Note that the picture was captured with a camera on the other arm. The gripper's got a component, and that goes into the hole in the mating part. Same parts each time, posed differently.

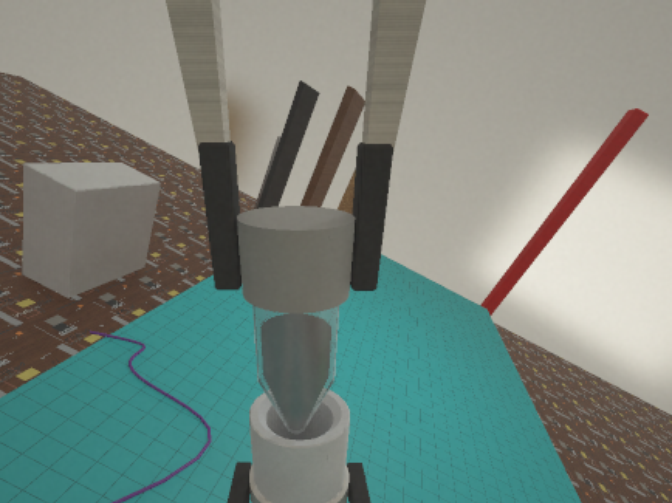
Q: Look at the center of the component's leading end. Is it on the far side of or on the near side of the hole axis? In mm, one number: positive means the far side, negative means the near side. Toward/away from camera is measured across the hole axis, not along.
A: -6.9
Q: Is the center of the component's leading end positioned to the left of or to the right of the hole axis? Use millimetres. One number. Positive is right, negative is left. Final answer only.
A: -0.9
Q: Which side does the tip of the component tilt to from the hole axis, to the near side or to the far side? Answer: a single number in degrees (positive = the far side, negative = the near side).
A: 0
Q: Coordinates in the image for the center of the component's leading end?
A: (296, 427)
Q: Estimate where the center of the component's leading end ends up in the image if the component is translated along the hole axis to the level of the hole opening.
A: (296, 428)

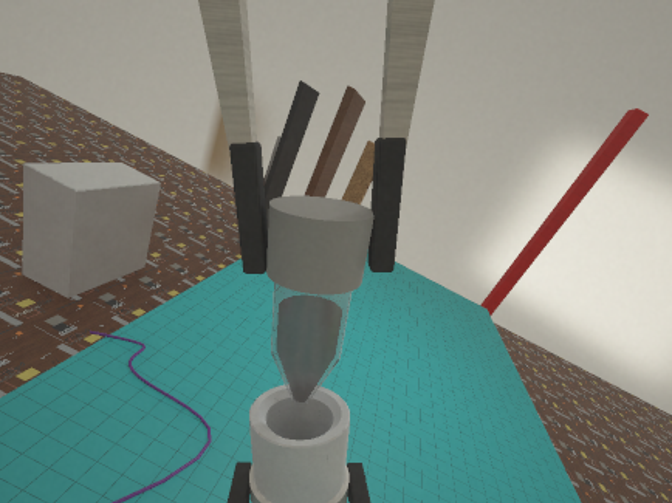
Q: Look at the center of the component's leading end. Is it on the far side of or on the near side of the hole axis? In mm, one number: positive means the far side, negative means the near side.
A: 4.3
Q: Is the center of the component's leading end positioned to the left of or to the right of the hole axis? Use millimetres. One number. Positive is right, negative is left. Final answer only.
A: 0.1
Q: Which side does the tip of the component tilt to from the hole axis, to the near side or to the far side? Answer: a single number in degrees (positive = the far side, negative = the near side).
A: 2
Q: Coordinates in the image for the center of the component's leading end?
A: (300, 400)
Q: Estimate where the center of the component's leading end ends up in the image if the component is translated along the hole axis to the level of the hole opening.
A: (300, 401)

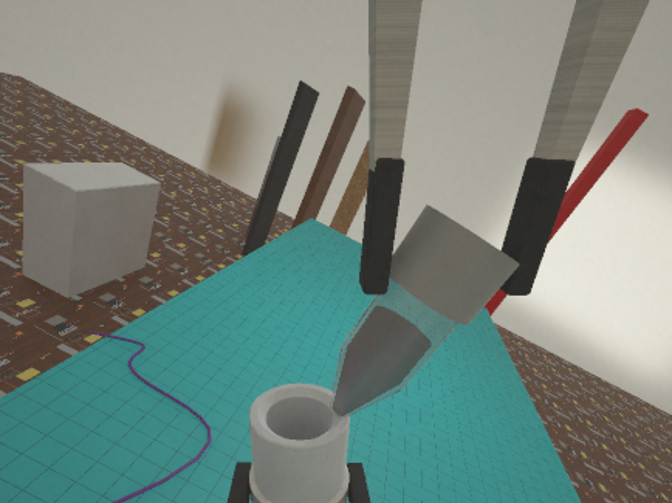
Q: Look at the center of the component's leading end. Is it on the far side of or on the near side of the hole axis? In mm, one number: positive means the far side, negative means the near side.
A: -3.2
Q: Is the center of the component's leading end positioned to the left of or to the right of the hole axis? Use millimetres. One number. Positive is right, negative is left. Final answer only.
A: 9.8
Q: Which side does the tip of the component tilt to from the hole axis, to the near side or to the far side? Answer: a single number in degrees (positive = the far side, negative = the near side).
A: -3
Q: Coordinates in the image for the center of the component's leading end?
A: (336, 413)
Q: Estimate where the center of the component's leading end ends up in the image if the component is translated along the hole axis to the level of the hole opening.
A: (336, 420)

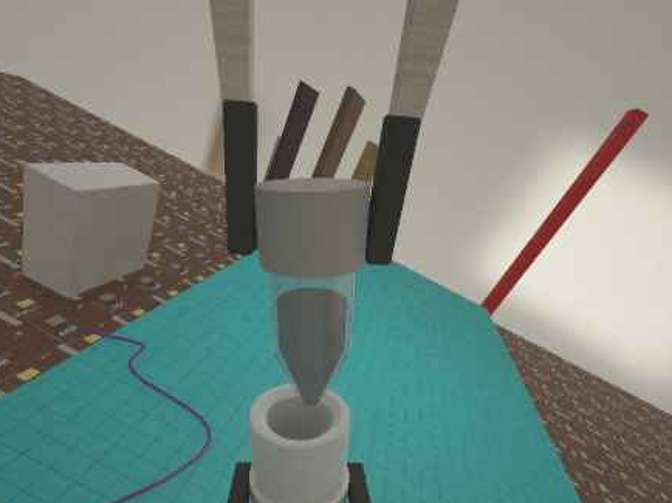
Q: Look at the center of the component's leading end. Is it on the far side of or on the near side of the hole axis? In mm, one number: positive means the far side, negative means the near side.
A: -3.2
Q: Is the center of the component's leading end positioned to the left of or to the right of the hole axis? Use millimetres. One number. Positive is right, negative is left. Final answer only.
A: 3.0
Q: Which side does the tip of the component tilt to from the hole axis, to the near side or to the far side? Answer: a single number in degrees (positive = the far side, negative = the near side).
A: -1
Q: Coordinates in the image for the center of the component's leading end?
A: (311, 403)
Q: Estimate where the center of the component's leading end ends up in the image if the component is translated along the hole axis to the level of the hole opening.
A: (310, 419)

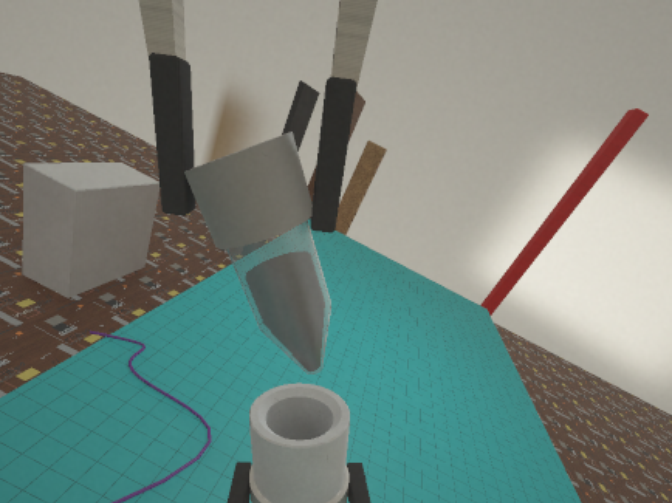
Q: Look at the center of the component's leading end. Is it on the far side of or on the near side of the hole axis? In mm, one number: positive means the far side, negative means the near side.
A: 1.7
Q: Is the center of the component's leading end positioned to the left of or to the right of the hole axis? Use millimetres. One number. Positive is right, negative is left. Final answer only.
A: 3.6
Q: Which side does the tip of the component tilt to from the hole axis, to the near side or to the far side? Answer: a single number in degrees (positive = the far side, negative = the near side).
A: 0
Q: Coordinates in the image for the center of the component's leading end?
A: (314, 369)
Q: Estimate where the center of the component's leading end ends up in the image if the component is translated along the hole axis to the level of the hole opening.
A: (312, 407)
